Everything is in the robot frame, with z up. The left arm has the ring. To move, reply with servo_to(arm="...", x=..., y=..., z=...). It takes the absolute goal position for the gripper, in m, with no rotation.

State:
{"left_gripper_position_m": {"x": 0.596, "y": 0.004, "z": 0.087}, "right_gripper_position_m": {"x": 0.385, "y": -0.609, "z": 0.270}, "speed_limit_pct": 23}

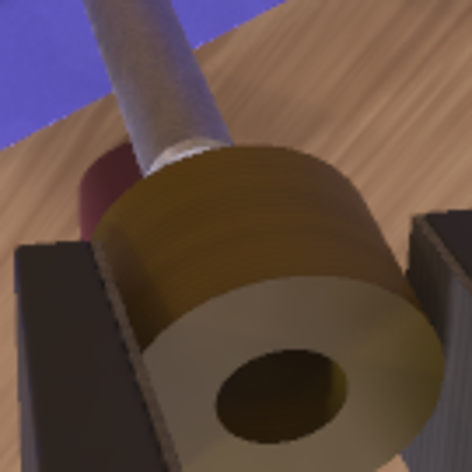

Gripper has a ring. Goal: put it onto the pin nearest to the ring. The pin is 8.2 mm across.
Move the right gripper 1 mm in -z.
servo_to(arm="right", x=0.385, y=-0.609, z=0.269)
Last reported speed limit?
23%
